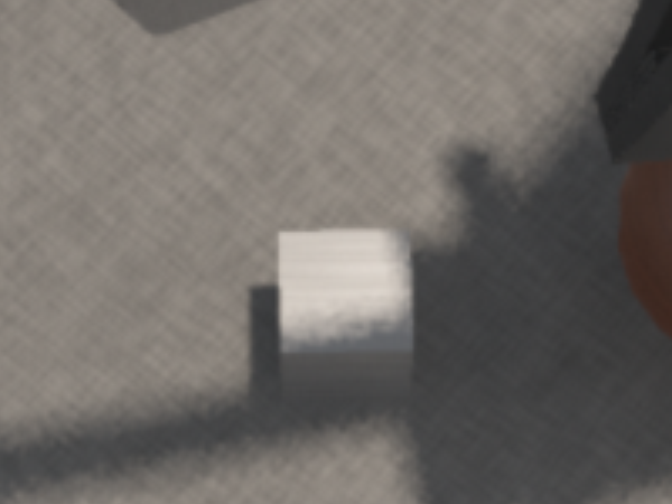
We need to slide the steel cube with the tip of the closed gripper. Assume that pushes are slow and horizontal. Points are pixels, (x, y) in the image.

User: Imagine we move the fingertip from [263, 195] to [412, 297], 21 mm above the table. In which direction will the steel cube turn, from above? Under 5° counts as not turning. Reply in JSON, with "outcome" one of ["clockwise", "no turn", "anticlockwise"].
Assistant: {"outcome": "clockwise"}

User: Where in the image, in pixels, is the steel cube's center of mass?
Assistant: [345, 316]

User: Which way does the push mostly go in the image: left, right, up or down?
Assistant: right
